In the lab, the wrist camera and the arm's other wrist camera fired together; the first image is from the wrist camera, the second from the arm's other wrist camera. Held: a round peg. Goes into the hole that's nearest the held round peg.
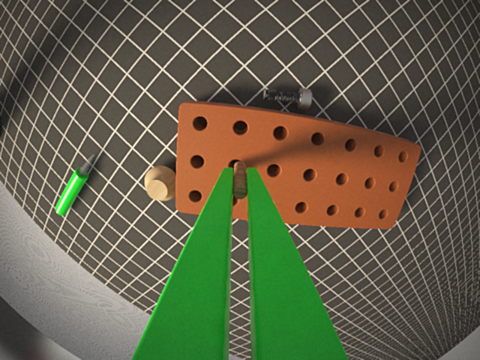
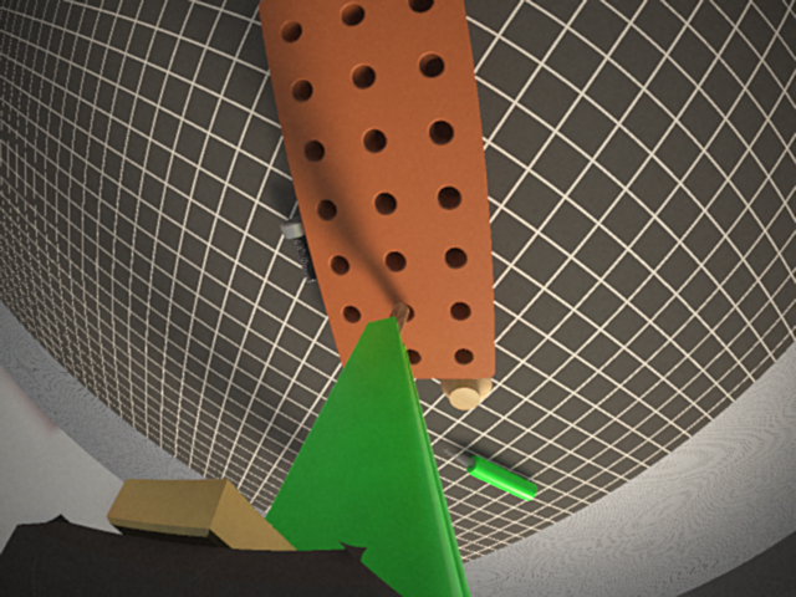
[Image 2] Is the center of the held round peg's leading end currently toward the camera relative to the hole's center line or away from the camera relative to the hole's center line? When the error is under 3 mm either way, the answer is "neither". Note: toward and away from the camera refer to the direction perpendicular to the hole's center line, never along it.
neither

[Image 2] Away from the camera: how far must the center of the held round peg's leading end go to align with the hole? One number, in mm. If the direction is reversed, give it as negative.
+2.2
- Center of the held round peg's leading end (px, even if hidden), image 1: x=239, y=166
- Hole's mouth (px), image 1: x=235, y=166
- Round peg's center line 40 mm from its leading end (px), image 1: x=239, y=191
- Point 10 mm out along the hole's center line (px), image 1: x=235, y=171
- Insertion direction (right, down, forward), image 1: [0.00, -0.38, 0.93]
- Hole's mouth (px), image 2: x=403, y=312
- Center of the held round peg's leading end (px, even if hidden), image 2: x=401, y=309
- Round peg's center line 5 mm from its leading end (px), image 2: x=399, y=314
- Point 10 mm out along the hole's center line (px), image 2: x=399, y=324
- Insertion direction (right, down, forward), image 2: [0.19, -0.49, 0.85]
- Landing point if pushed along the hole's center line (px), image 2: x=401, y=307
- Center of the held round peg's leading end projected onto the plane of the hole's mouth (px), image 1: x=239, y=165
